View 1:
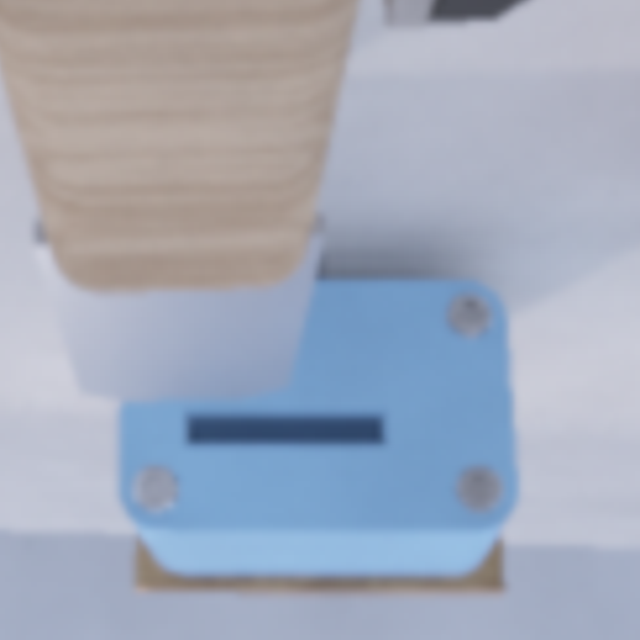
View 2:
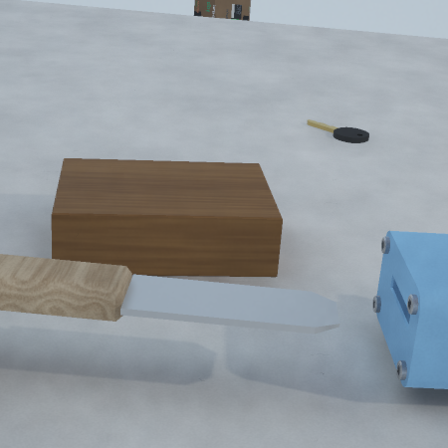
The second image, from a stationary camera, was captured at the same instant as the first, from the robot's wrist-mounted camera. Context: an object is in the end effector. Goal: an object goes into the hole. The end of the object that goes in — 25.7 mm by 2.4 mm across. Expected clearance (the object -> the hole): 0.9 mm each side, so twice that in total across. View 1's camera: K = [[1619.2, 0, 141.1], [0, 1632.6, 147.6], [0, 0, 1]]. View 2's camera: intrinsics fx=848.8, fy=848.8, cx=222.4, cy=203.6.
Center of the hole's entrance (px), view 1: (285, 428)
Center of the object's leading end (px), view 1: (184, 395)
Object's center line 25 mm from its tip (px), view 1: (182, 347)
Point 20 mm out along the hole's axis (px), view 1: (282, 395)
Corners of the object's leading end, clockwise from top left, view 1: (124, 392), (243, 388), (243, 398), (124, 401)
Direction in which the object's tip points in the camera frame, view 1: [0.03, 0.36, 0.93]
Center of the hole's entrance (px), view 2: (399, 300)
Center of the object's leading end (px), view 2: (337, 314)
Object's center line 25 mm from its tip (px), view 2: (260, 306)
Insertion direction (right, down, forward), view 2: [1.00, 0.05, 0.04]
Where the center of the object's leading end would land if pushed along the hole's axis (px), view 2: (408, 317)
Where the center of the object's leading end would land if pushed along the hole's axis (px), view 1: (196, 432)

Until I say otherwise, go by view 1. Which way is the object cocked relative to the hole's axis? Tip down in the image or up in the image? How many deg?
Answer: 1° up

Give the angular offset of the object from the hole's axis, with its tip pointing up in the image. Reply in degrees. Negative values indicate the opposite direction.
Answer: 1

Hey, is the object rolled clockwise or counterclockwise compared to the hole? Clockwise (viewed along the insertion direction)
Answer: Counterclockwise

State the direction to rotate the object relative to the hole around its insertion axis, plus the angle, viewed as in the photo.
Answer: clockwise, 2°

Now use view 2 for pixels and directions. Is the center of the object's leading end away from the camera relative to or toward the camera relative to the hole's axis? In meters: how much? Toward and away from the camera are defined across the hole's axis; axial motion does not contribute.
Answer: 0.0112 m toward

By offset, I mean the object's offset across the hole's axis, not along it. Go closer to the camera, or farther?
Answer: Farther.
